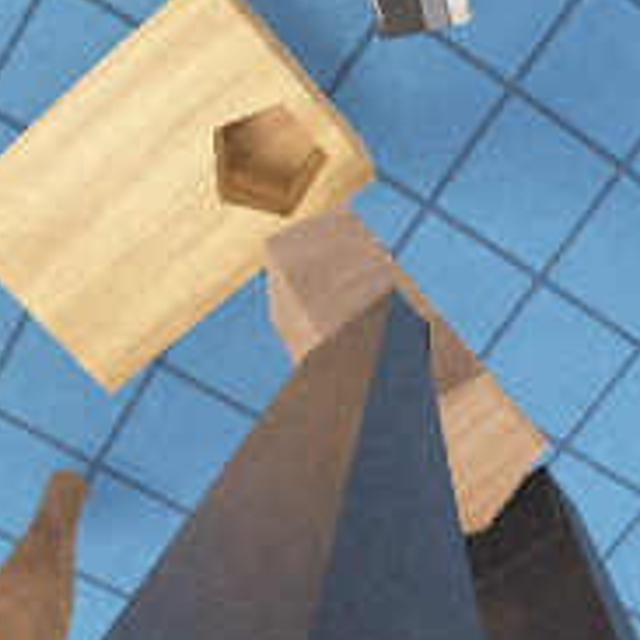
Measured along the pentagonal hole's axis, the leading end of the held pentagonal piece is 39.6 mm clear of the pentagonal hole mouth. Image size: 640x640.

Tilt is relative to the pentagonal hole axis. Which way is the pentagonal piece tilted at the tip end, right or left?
Left
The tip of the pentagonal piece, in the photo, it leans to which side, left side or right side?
left
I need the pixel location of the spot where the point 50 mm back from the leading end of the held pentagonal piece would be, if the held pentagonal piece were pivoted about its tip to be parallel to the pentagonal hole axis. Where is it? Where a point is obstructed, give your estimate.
(335, 370)
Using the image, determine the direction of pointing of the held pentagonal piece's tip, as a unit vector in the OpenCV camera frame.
[-0.33, -0.47, 0.82]
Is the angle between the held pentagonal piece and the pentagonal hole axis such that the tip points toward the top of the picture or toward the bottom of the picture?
Up
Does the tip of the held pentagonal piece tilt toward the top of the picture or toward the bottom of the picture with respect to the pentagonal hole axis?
Up
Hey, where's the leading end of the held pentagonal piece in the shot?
(323, 266)
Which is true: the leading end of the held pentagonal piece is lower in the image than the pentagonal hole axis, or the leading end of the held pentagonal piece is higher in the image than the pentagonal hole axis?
Lower
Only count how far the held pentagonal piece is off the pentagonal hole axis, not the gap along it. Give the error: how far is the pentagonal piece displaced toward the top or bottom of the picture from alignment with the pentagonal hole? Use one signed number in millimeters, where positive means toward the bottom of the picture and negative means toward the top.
+13 mm
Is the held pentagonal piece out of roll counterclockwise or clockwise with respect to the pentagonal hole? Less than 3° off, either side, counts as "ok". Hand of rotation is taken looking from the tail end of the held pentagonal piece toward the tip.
ok
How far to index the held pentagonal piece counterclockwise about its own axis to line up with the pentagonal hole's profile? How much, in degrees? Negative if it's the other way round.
-0.6
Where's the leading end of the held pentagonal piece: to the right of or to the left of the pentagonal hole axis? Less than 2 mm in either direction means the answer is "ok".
Right
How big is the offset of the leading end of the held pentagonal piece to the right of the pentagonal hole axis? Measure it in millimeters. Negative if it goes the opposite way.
+11
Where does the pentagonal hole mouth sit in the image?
(266, 161)
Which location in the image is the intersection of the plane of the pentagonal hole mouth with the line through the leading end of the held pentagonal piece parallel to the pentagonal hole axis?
(317, 213)
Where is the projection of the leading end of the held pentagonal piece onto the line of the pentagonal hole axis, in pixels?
(262, 206)
